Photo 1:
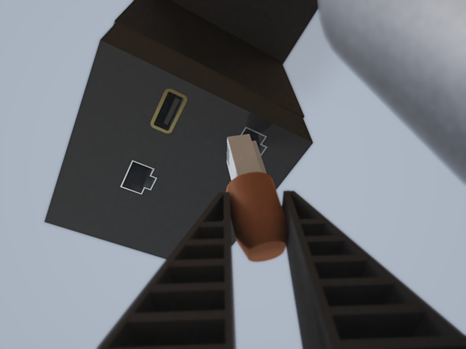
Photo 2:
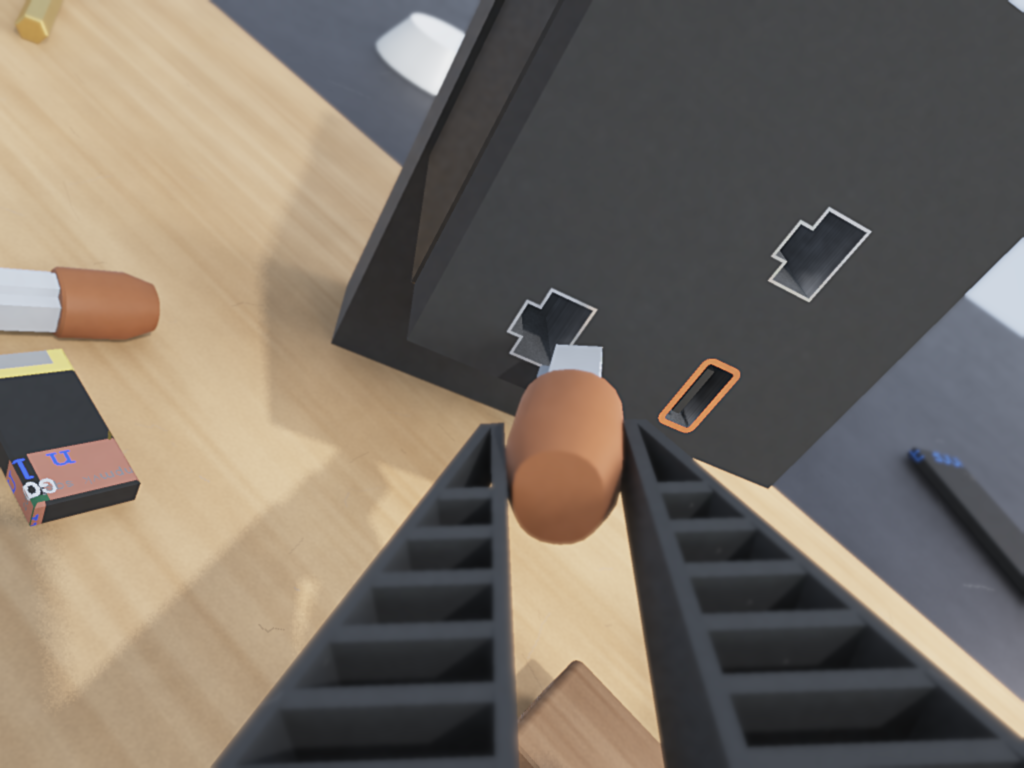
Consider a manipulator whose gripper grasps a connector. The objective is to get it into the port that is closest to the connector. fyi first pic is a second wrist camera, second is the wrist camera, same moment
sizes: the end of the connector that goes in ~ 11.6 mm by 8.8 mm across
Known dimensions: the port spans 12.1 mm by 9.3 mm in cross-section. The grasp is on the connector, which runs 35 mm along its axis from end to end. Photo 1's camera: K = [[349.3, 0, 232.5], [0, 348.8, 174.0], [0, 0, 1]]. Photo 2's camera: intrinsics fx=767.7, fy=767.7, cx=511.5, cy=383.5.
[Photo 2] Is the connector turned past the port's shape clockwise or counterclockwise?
counterclockwise
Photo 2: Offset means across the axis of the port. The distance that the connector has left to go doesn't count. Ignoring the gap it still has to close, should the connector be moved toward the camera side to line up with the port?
Yes
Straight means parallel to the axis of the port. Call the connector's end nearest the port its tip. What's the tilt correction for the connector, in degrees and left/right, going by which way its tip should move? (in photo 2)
7.1° left
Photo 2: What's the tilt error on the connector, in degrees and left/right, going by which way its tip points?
7.1° right
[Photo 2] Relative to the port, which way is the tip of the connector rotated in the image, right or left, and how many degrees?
Right, 7.1 degrees
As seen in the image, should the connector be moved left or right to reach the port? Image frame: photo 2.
Left
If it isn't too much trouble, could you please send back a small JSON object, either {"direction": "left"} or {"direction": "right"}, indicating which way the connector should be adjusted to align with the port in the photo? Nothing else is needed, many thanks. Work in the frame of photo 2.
{"direction": "left"}
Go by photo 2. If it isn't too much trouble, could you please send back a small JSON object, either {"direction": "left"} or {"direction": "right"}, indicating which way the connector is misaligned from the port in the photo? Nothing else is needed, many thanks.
{"direction": "right"}
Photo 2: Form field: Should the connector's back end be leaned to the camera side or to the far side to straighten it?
The back end should be leaned 17.6° to the far side.
